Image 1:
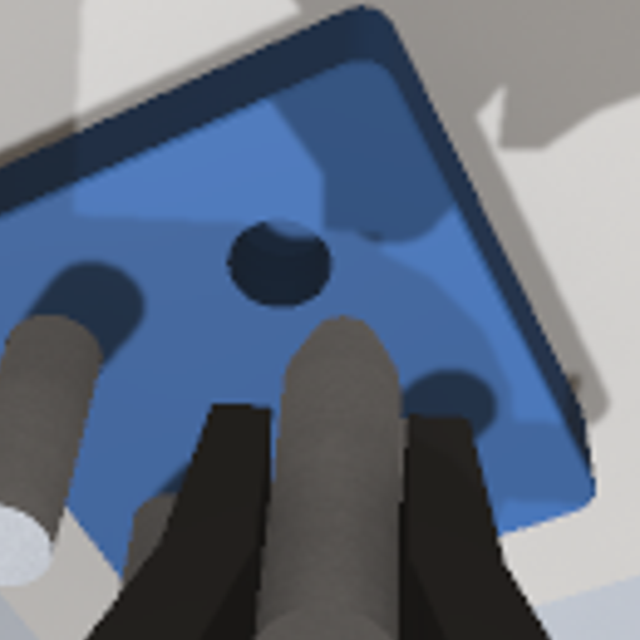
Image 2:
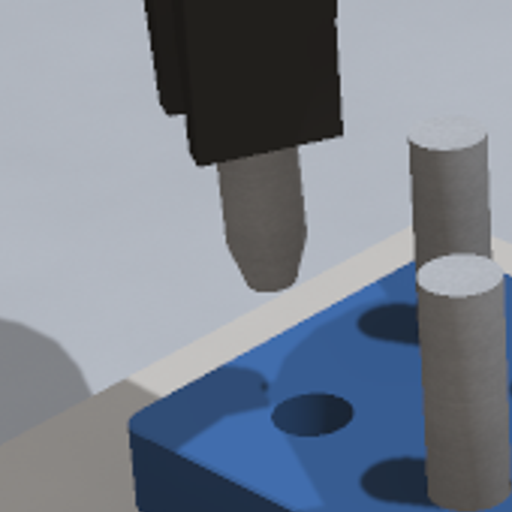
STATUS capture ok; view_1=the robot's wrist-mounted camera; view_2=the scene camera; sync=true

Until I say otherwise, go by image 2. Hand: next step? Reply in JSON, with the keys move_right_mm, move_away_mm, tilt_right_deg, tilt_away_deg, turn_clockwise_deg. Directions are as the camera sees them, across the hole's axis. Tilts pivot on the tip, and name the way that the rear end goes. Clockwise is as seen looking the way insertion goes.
{"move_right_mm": 4.2, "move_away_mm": -6.3, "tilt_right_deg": 2, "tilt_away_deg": 1, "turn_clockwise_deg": 0}
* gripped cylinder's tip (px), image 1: [343, 346]
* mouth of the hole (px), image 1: [279, 264]
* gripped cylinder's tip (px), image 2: [271, 279]
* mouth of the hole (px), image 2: [312, 414]
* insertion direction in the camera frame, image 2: [0.02, 0.90, 0.44]
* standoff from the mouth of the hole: 17.8 mm
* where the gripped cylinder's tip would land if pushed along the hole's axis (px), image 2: [280, 393]
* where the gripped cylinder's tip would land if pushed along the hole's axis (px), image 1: [347, 247]
